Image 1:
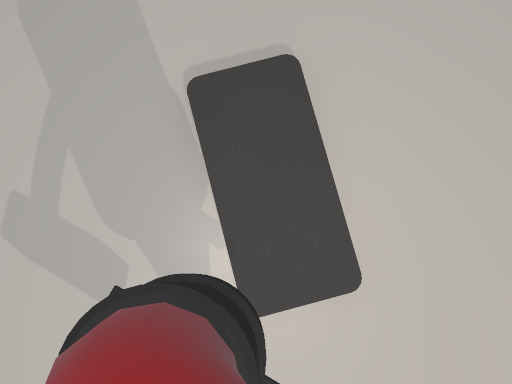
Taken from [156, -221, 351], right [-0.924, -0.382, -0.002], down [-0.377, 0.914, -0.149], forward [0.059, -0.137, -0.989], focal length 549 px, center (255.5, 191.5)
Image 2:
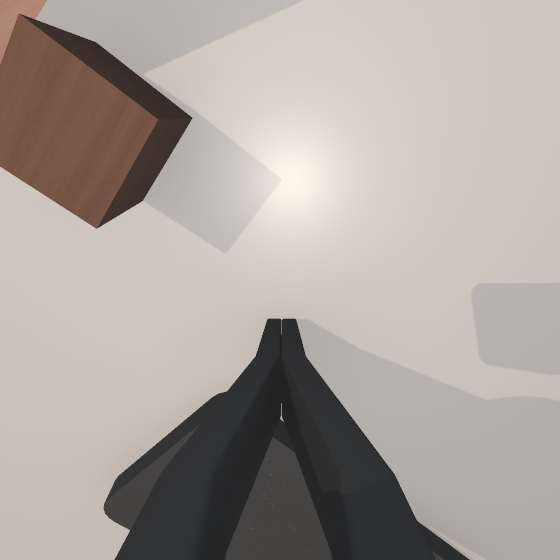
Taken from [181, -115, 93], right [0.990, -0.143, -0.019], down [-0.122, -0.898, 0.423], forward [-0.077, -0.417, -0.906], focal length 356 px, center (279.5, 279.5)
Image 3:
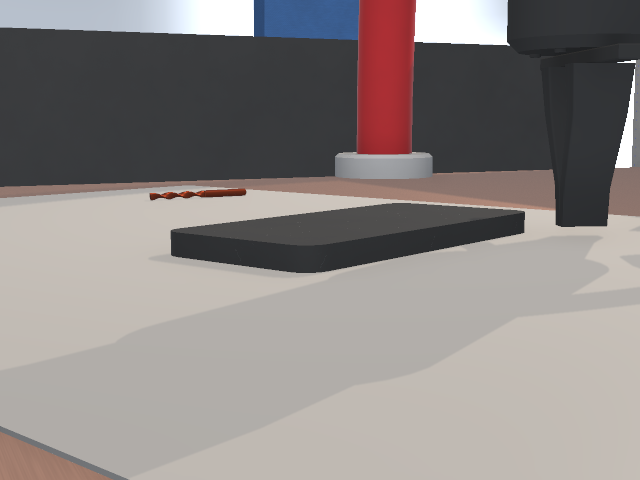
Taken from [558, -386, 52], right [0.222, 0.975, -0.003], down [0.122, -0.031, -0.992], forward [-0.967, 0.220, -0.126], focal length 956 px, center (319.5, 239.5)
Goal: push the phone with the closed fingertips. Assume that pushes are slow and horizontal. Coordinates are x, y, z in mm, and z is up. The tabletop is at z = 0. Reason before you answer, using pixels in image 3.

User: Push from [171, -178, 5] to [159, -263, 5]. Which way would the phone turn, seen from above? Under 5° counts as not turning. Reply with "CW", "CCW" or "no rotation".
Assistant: Center of mass: [362, 231]
Path: [581, 225] to [391, 228]
Looking along the push, its line passes 12 mm right of the center of mass.
Pushing on the right turns it counterclockwise.
Answer: CCW
